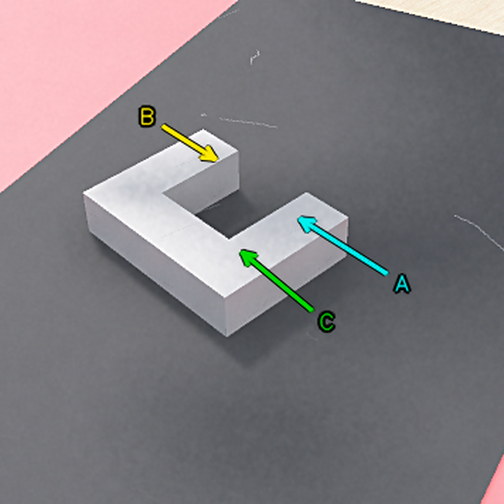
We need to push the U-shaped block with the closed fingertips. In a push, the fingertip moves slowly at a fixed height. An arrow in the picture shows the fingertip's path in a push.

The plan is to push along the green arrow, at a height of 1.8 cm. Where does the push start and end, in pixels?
From [311, 309] to [242, 252]

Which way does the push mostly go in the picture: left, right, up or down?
left

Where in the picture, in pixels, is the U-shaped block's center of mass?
[204, 229]

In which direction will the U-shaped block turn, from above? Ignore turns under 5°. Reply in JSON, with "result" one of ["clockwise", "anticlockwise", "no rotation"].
{"result": "no rotation"}
